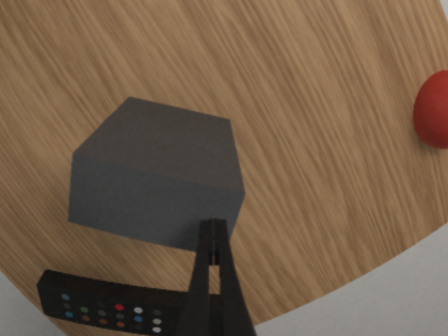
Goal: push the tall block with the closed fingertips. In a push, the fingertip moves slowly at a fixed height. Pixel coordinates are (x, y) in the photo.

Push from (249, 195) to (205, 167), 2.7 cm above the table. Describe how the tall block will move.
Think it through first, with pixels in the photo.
In the photo, it goes mostly left.
The center of mass is at (165, 160). Projected to the push's height, it's at (169, 145).
The push's line passes through the center of mass.
Pushing left, through the center of mass, slides it with almost no turn.
Answer: It slides along with almost no turn.
